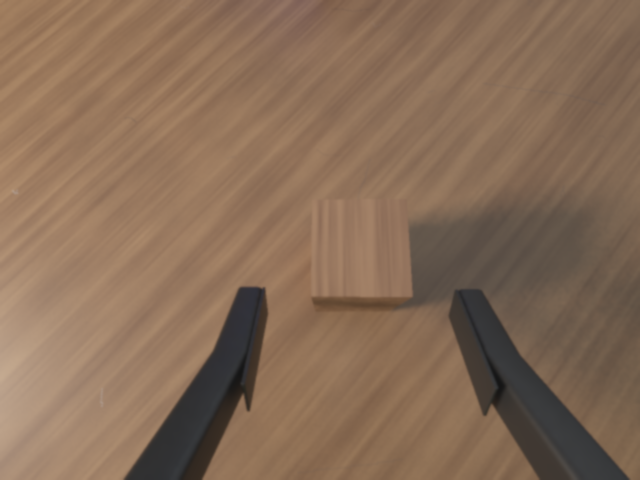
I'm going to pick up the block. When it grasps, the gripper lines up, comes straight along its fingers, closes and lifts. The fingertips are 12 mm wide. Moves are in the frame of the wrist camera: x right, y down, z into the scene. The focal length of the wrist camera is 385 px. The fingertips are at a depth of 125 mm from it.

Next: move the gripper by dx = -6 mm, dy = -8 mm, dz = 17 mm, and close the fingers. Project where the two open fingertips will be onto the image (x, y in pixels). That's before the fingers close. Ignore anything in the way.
[256, 272] and [419, 274]

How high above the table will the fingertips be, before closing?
25 mm

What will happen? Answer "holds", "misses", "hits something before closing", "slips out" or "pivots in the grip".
holds

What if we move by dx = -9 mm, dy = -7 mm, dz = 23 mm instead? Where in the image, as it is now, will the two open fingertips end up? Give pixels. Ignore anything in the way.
[251, 273] and [406, 275]
